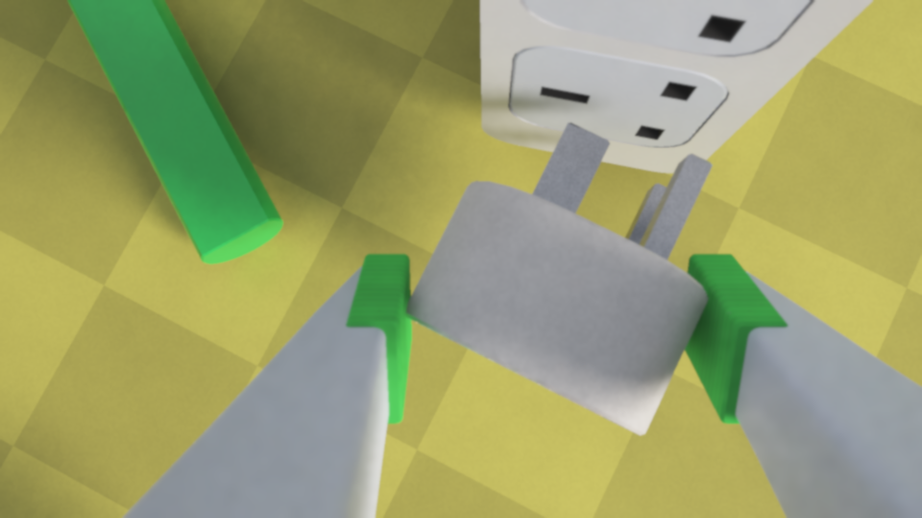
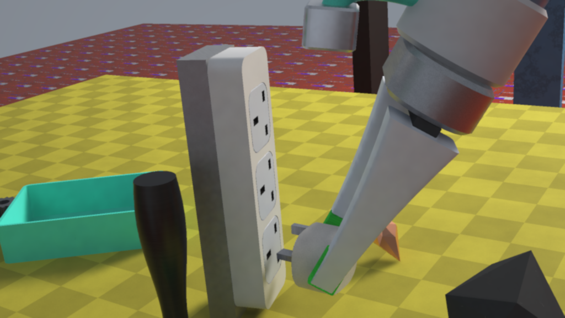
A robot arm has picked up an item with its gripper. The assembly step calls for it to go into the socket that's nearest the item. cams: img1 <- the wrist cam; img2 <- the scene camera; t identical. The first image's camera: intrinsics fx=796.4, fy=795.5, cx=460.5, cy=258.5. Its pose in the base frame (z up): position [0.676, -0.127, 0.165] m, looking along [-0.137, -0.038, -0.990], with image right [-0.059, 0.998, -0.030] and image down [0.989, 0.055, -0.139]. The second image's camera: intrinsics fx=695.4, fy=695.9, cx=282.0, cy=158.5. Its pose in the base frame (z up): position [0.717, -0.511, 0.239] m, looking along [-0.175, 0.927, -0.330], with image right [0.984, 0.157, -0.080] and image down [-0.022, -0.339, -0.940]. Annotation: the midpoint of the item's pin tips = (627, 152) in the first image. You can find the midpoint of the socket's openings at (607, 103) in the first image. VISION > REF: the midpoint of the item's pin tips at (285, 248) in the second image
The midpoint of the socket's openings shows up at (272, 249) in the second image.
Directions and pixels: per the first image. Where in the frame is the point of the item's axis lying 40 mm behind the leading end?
(525, 361)

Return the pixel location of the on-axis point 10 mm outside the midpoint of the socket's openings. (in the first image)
(597, 158)

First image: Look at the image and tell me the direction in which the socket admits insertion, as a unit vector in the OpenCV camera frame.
[0.20, -0.97, 0.13]

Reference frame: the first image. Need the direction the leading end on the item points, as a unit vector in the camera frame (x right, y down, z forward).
[0.45, -0.89, 0.10]

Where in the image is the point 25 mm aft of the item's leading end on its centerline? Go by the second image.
(318, 256)

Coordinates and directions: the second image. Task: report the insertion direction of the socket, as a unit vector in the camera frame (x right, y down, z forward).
[-0.95, -0.03, 0.31]

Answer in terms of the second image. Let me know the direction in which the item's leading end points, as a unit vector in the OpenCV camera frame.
[-0.84, -0.13, 0.52]

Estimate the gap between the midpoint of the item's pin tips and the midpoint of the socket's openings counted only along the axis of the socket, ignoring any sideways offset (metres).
0.007 m

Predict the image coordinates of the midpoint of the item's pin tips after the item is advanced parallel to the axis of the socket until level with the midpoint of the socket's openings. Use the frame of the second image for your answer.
(275, 248)

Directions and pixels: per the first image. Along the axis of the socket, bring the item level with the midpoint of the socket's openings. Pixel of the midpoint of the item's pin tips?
(635, 112)

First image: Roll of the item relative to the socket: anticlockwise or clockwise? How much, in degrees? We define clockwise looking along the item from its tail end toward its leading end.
Clockwise, 1.7 degrees

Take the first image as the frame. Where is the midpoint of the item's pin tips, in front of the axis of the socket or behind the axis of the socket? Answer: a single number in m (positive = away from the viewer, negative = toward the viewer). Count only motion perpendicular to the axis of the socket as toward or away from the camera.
+0.002

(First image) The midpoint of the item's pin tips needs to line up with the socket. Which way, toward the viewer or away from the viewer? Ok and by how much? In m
Toward, 0.002 m

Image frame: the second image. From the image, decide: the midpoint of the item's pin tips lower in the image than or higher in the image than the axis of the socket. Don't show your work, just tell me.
Higher

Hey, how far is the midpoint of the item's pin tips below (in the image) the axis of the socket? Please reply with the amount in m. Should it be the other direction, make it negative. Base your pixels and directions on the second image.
-0.001

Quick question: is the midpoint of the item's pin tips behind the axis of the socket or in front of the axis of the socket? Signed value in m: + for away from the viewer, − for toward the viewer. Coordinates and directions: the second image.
+0.005

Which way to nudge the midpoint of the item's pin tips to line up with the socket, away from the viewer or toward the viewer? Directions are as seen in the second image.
Toward
